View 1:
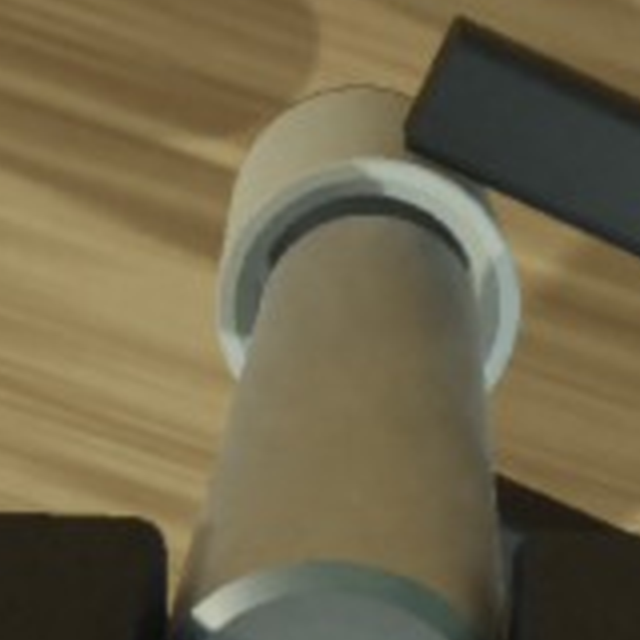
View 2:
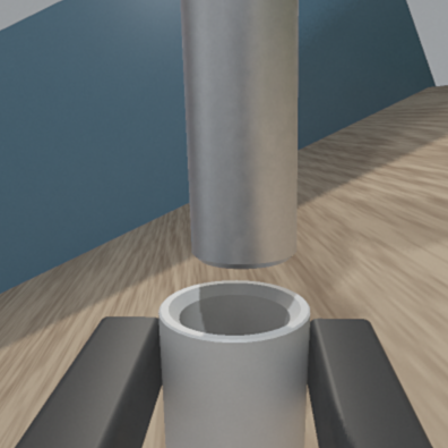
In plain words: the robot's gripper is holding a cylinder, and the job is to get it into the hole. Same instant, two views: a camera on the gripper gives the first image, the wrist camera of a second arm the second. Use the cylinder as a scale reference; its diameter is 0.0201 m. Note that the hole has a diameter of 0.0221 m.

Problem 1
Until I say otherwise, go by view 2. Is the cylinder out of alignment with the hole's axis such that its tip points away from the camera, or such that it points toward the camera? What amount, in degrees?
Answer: Toward, 3 degrees
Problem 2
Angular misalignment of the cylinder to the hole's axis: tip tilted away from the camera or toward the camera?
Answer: Toward
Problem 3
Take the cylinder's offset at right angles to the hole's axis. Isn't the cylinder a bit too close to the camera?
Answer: No
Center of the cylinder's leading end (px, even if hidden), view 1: (370, 317)
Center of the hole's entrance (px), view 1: (367, 308)
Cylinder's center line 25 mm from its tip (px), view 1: (361, 405)
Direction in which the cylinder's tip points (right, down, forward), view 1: [0.05, -0.28, 0.96]
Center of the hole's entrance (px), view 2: (234, 306)
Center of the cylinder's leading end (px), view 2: (244, 256)
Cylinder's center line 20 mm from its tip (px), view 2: (242, 150)
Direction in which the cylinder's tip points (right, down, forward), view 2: [0.02, 0.96, 0.28]
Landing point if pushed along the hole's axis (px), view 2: (244, 304)
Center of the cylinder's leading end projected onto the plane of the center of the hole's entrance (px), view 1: (367, 288)
